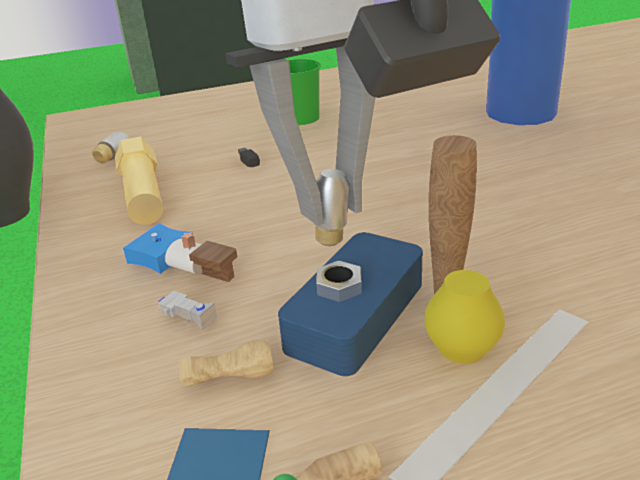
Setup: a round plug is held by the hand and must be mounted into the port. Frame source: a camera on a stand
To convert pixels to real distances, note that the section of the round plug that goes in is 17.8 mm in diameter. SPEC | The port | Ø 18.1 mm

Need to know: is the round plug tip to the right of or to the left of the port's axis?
left
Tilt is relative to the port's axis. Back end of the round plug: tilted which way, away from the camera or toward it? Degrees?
Away from the camera, 3.1°
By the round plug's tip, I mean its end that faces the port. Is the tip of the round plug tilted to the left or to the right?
The tip is tilted to the left.
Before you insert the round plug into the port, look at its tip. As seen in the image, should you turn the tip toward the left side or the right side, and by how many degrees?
The right side, 6.2 degrees
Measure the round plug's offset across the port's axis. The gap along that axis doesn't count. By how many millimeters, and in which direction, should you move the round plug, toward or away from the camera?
22 mm toward the camera
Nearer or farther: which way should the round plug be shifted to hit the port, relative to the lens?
Nearer
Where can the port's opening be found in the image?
(338, 274)
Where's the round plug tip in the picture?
(328, 241)
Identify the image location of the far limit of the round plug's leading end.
(328, 236)
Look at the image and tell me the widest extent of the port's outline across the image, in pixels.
29
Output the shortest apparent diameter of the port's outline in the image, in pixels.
17
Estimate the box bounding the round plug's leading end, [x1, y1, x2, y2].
[318, 236, 338, 246]
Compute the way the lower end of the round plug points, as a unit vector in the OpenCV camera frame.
[-0.05, 0.88, 0.48]
